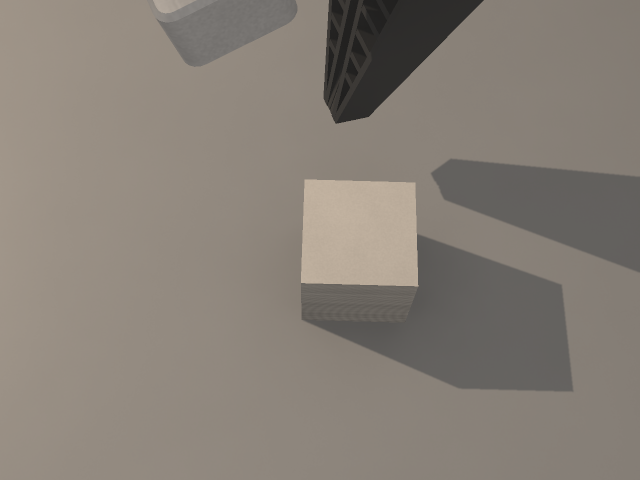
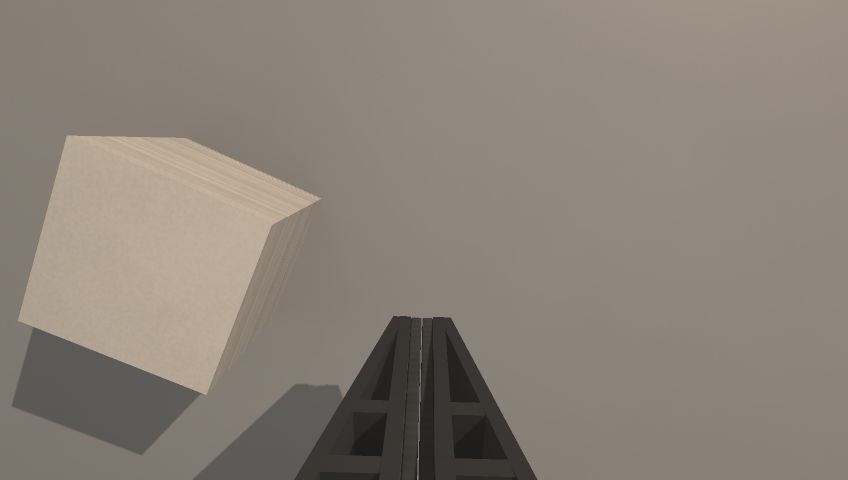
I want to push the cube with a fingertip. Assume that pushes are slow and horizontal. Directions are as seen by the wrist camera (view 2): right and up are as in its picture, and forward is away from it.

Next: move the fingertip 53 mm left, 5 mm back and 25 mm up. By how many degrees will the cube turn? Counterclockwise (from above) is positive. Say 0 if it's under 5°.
20

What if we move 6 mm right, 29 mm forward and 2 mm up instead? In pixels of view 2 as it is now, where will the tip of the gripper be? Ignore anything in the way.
[440, 312]

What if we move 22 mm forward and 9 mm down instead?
[421, 358]
